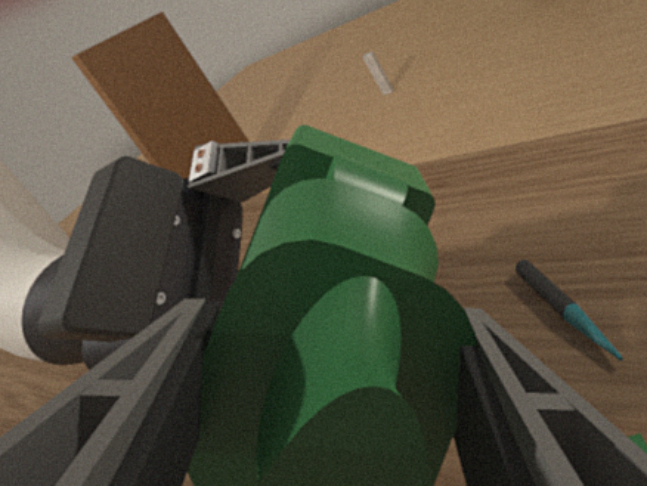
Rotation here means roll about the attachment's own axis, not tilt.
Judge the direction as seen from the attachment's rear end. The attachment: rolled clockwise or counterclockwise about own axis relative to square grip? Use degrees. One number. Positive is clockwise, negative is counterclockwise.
19
